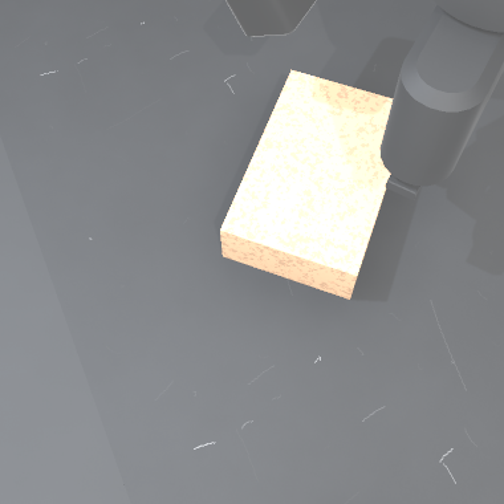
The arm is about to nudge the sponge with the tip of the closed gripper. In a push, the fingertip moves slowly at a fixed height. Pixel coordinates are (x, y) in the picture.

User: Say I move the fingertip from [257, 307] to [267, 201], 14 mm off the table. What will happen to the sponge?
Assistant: It slides, and turns clockwise by about 20° (seen from above).
